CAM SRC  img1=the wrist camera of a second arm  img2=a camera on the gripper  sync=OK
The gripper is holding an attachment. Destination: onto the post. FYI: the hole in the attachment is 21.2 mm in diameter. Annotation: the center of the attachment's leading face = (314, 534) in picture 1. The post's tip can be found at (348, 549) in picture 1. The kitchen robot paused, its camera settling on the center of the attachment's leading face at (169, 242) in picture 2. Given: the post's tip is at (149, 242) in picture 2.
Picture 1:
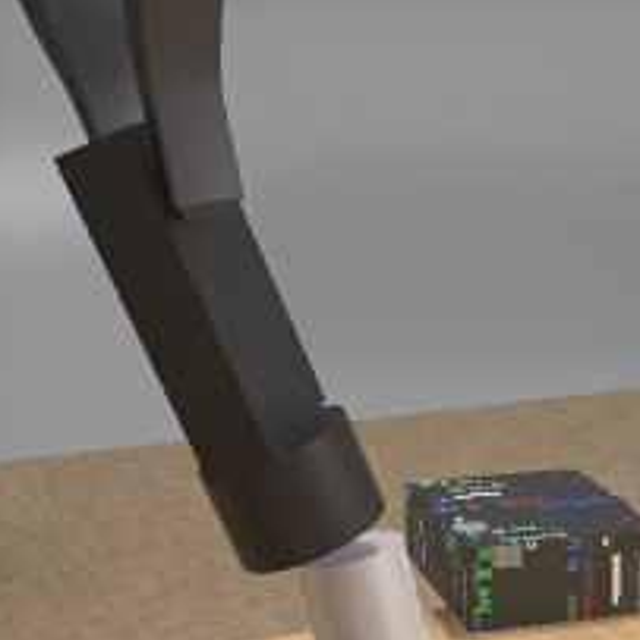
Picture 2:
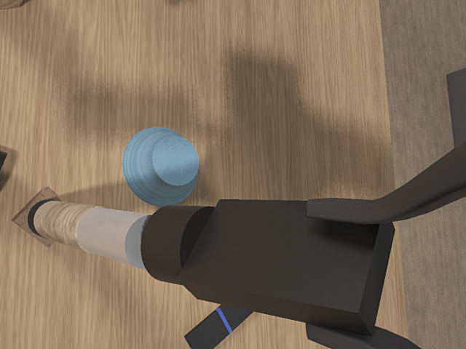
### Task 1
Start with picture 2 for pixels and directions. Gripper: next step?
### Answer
Tilt the attachment's rear end 4 deg down in the image and 10 deg closer to the camera, pivoting on its leading end. Shift the attachment 1.3 mm down in the image and 5.3 mm closer to the camera. Then guide it straight on.
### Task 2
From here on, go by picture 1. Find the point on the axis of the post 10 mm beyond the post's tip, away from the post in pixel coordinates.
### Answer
(334, 495)
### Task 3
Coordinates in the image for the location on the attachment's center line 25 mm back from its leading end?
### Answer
(255, 405)
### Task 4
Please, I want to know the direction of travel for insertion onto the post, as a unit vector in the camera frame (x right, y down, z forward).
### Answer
[0.22, 0.96, 0.18]
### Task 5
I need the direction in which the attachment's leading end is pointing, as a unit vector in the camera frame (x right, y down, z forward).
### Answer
[0.37, 0.89, 0.28]
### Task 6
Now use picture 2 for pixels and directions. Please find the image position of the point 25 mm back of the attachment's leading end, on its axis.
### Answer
(224, 248)
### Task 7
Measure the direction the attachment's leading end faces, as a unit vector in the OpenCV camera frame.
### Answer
[-0.80, 0.02, 0.60]
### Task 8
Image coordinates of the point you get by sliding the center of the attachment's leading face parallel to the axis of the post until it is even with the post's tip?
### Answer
(162, 241)
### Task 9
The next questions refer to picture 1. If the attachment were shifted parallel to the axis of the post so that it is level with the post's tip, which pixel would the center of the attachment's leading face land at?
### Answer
(320, 558)
